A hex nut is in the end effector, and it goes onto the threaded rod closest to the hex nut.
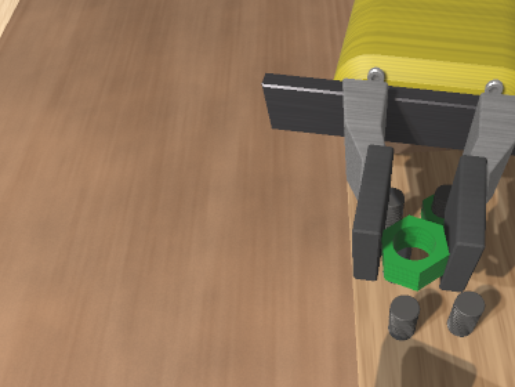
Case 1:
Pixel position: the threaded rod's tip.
(405, 307)

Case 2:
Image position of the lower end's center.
(412, 263)

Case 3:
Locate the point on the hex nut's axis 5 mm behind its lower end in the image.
(413, 251)

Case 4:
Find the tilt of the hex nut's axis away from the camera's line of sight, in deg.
36

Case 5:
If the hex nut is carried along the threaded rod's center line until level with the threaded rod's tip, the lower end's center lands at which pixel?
(405, 306)

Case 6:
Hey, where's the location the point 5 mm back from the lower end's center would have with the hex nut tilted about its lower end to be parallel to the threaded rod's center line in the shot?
(414, 251)

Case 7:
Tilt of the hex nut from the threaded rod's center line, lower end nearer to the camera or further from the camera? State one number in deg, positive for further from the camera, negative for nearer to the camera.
-1
